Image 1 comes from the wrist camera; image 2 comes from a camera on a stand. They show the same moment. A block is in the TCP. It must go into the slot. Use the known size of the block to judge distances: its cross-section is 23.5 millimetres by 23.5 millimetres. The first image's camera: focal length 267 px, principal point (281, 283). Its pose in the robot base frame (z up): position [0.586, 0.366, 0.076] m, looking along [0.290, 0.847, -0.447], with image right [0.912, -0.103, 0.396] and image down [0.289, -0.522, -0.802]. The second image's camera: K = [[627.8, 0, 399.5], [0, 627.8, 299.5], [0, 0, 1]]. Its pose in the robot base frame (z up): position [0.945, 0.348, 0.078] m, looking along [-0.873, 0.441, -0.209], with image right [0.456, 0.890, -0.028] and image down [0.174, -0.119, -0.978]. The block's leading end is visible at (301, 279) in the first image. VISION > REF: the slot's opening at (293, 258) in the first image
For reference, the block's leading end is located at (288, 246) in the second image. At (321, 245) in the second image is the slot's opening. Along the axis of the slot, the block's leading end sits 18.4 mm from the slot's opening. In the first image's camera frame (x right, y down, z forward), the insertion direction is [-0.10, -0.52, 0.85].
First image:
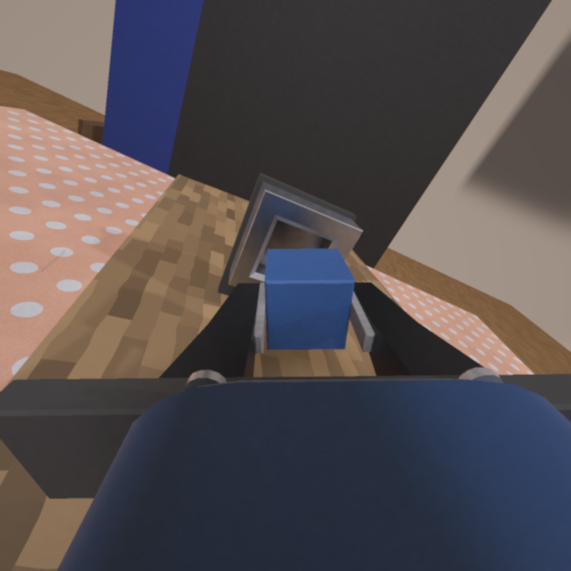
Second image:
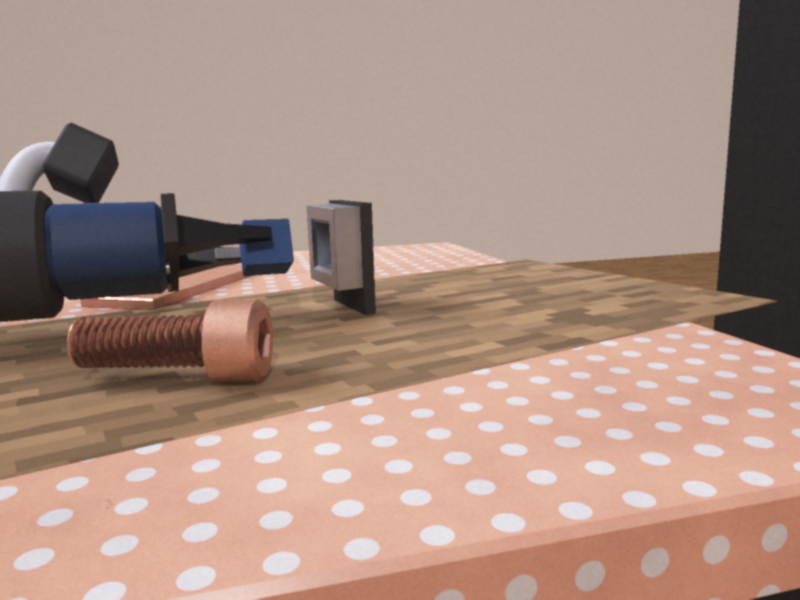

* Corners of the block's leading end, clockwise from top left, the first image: (269, 250), (335, 249), (329, 305), (270, 305)
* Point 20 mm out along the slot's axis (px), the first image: (301, 284)
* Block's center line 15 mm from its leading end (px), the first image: (305, 301)
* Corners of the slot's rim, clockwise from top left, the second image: (312, 221), (328, 224), (330, 271), (314, 265)
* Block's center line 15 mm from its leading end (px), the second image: (259, 248)
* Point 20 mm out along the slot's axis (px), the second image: (285, 249)
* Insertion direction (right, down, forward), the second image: [0.89, -0.12, 0.44]
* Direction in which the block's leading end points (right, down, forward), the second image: [0.93, -0.08, 0.35]
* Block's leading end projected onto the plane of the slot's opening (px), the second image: (320, 244)
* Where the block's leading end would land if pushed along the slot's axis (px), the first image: (294, 256)
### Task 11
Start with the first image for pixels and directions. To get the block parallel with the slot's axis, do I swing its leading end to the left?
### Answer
Yes
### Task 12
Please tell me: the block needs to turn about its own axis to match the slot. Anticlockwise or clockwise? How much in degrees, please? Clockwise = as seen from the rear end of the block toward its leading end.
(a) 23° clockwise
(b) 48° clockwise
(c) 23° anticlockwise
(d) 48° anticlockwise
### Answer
a
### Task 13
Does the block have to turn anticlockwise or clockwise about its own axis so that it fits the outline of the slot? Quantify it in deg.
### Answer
23° clockwise
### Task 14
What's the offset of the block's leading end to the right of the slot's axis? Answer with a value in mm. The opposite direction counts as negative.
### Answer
0
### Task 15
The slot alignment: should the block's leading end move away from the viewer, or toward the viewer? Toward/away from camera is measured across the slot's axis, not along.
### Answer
Away
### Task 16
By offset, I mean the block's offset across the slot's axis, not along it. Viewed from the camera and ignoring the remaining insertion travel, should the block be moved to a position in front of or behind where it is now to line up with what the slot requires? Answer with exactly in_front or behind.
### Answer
behind
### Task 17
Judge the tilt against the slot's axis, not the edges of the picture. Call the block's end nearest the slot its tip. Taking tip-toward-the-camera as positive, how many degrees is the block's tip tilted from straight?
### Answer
-5 degrees
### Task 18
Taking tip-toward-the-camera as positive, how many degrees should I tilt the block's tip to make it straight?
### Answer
5 degrees
